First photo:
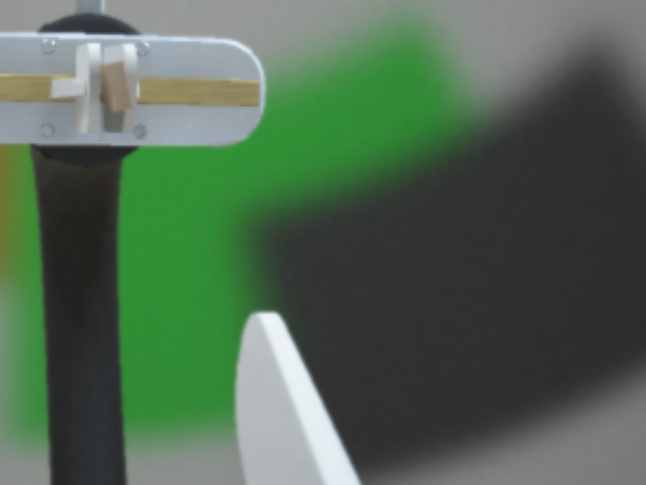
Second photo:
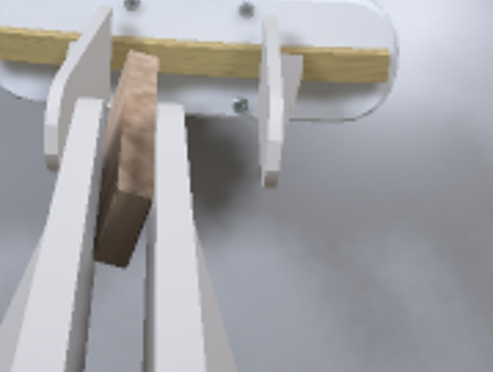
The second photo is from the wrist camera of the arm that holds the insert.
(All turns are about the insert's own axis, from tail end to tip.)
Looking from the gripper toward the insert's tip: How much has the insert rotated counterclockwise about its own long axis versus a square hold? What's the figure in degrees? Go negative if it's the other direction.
-13
